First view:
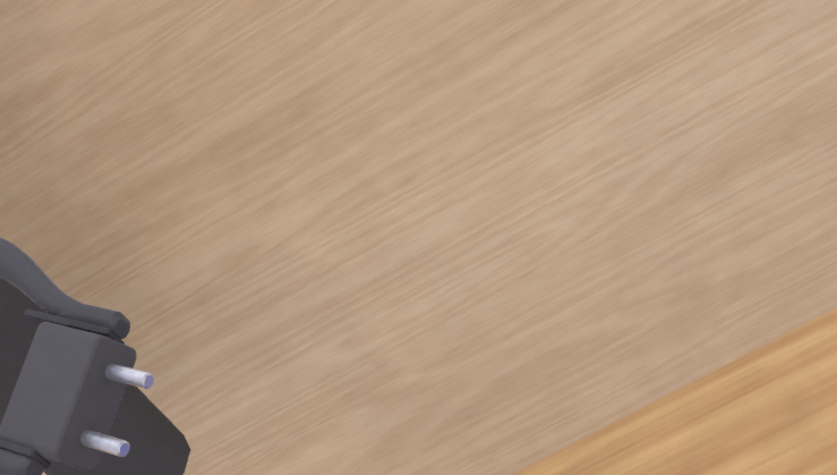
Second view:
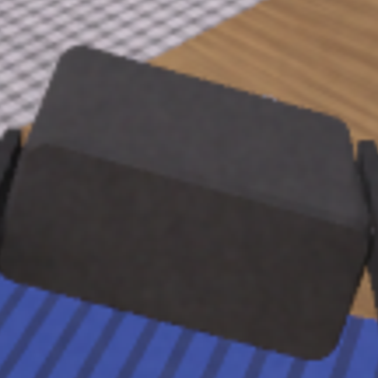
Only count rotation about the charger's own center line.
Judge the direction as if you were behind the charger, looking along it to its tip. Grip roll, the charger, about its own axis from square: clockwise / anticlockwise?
clockwise
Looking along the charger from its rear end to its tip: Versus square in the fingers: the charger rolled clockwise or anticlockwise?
clockwise
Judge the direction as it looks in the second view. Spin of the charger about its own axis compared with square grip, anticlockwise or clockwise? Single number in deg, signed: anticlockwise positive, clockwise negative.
-15
